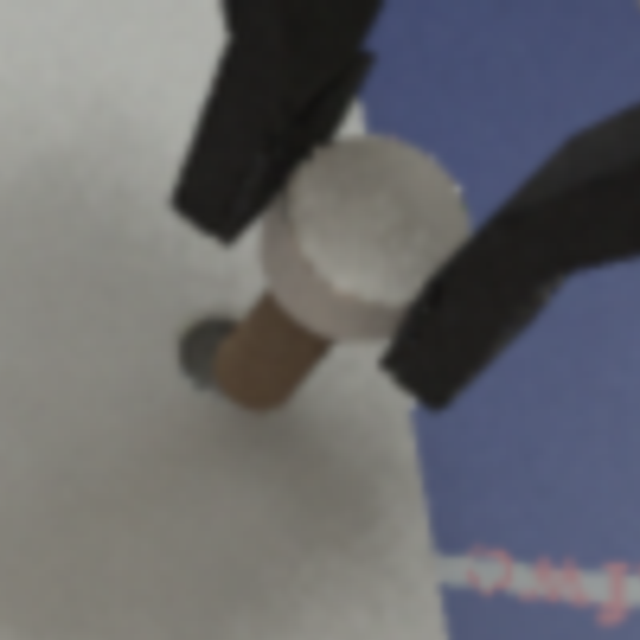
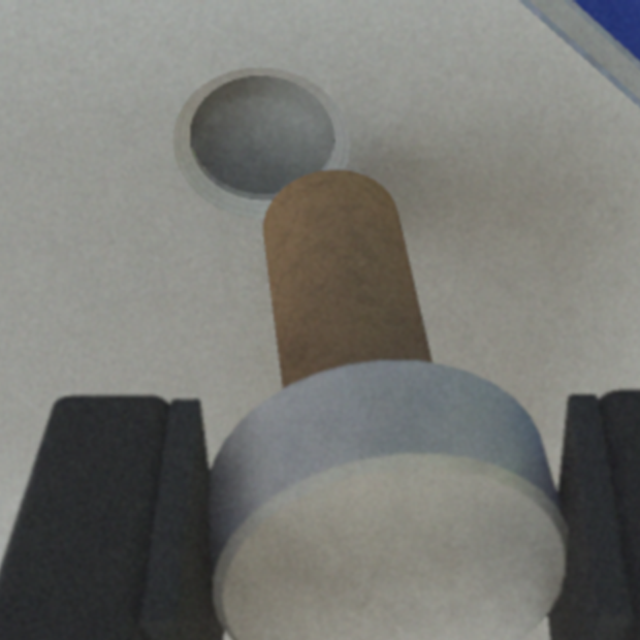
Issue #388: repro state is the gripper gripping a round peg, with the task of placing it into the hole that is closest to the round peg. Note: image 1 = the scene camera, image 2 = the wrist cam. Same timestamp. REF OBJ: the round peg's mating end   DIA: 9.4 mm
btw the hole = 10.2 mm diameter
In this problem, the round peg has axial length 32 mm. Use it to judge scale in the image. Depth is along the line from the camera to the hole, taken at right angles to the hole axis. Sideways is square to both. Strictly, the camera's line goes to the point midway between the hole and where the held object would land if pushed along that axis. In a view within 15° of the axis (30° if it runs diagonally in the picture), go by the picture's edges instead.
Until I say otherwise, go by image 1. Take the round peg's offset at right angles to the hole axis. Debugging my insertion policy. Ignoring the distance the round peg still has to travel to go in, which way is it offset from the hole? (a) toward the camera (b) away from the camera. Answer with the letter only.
a
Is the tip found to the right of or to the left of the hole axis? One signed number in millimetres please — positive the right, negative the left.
3.8
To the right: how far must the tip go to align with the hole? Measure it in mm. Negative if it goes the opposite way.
-3.8
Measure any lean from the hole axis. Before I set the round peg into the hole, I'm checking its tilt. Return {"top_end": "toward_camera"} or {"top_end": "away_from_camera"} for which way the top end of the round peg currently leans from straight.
{"top_end": "toward_camera"}
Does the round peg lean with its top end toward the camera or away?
toward
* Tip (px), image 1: [255, 371]
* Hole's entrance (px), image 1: [226, 352]
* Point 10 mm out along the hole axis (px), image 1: [255, 302]
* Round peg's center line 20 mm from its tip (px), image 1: [330, 280]
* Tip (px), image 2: [331, 227]
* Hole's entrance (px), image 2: [262, 146]
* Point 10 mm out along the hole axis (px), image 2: [259, 232]
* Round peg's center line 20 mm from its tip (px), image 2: [367, 428]
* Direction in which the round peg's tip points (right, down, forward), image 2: [-0.13, -0.71, 0.69]
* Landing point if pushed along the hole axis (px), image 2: [330, 183]
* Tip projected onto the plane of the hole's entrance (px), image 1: [240, 397]
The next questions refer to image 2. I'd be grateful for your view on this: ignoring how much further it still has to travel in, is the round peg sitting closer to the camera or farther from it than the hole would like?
farther
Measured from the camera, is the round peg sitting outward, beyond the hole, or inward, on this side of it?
Outward
